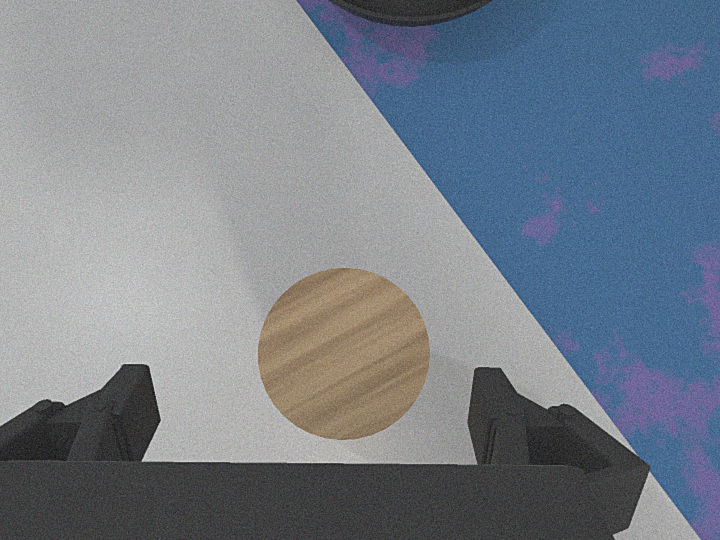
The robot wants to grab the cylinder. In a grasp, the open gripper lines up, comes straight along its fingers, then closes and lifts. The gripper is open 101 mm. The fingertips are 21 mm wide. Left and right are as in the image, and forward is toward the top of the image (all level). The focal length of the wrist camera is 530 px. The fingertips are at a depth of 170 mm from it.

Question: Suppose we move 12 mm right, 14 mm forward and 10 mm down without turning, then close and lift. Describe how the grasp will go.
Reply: It's held firmly, and lifts cleanly.

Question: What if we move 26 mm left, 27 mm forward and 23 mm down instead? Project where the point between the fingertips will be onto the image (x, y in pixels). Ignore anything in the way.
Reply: (251, 325)

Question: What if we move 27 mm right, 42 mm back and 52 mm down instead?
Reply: (389, 516)
